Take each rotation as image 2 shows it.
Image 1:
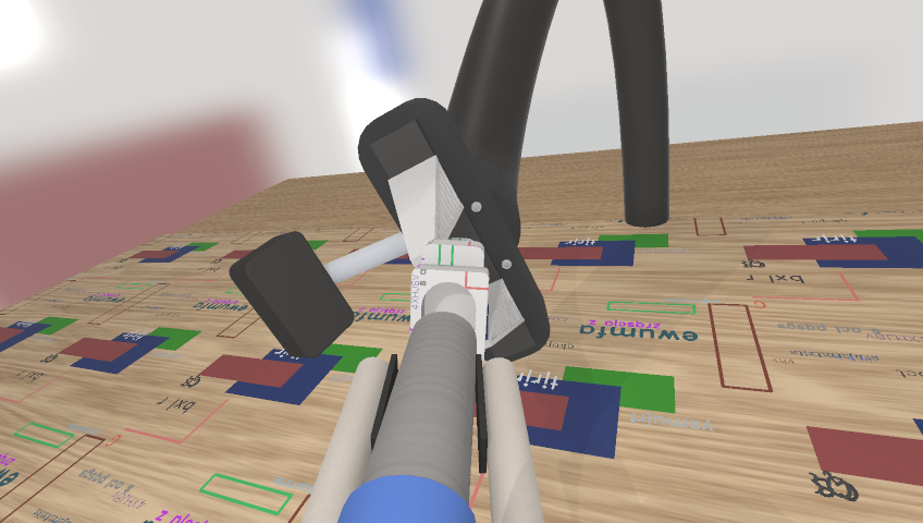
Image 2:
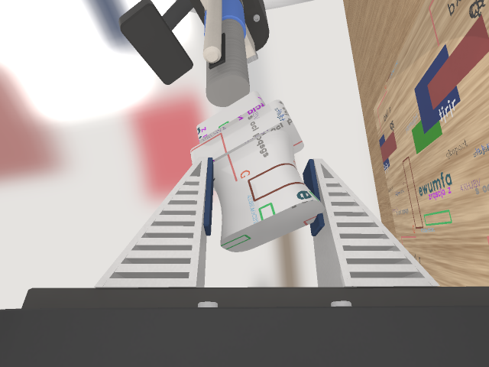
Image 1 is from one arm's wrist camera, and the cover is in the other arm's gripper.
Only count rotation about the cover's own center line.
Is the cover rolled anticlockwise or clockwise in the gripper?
anticlockwise
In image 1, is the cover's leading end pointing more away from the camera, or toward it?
toward
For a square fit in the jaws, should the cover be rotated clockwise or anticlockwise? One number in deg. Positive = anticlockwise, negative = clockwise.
-30
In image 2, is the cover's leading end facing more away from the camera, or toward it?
away
